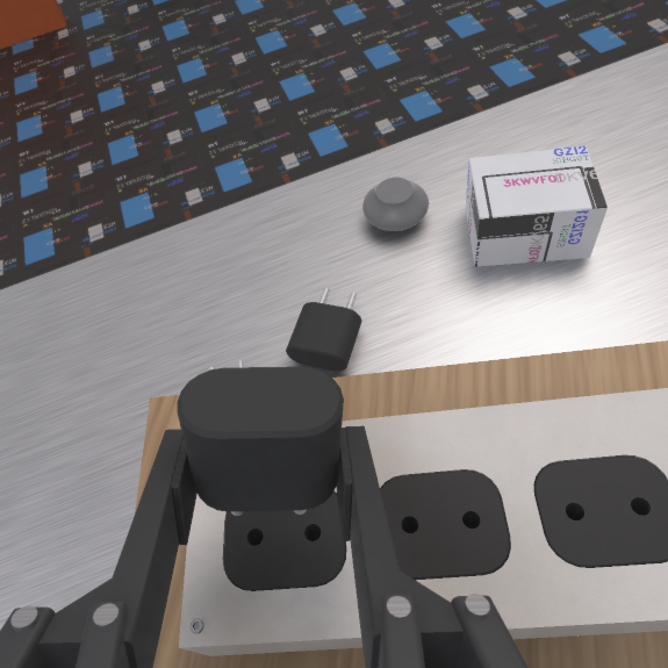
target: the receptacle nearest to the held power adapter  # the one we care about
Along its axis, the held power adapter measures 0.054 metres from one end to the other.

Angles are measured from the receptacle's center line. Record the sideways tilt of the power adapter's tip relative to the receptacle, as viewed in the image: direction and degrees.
Left, 10°
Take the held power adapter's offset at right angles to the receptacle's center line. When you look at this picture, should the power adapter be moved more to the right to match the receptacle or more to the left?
right
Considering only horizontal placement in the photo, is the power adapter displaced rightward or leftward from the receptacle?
It's displaced leftward.
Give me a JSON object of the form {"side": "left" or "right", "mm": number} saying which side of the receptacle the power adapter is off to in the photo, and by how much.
{"side": "left", "mm": 2}
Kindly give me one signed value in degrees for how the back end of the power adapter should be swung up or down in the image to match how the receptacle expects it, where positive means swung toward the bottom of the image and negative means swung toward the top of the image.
+12°
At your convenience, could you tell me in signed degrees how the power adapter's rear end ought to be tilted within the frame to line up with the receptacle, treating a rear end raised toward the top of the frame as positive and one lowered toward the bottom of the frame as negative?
-12°
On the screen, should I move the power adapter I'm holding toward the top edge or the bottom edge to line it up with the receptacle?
bottom
